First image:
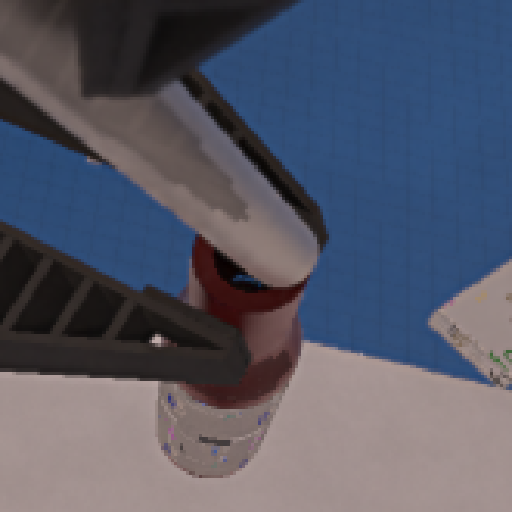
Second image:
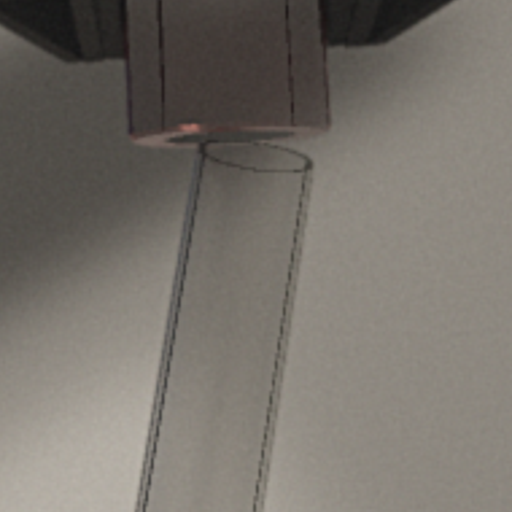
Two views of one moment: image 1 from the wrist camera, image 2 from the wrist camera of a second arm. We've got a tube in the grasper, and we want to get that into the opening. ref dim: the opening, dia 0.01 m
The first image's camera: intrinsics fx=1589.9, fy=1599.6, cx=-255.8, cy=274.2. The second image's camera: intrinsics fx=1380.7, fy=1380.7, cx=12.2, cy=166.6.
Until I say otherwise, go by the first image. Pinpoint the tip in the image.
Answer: [280, 251]
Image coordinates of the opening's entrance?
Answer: [252, 256]
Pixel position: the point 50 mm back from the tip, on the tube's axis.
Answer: [200, 176]
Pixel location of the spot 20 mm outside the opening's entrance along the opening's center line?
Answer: [263, 213]
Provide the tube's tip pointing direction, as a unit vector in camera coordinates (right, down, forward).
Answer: [0.46, 0.14, 0.87]
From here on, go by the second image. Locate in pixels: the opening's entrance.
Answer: [229, 137]
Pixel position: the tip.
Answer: [255, 156]
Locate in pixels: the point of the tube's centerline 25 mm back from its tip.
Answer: [204, 474]
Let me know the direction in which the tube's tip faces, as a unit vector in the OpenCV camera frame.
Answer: [0.19, -0.96, 0.20]
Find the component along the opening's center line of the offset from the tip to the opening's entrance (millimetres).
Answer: 1.4 mm
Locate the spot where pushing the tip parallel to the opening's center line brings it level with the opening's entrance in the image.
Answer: [254, 139]
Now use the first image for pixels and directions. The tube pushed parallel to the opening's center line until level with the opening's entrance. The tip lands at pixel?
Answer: [280, 254]
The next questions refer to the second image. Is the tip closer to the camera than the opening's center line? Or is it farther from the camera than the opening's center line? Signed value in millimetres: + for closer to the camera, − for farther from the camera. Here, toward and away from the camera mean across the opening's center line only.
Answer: -3.0
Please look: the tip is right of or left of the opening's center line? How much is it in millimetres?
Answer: right, 1.9 mm
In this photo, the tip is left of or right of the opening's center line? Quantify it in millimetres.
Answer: right, 1.9 mm
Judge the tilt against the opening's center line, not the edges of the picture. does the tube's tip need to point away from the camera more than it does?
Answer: no
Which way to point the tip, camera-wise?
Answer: Toward the camera.
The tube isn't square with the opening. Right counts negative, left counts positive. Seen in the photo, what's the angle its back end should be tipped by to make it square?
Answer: -12°
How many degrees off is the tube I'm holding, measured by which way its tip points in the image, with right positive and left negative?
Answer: 12°
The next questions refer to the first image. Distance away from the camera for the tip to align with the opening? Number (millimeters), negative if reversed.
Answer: -1.2
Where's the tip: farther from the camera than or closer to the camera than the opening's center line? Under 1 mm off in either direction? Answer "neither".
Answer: farther
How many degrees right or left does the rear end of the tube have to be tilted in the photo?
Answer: 12° right.
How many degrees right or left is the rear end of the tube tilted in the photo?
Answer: 12° left.
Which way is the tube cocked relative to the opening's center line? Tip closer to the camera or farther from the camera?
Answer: farther
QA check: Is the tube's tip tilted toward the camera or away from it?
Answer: The tip is tilted 10° away from the camera.
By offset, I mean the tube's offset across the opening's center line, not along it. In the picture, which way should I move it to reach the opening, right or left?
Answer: left
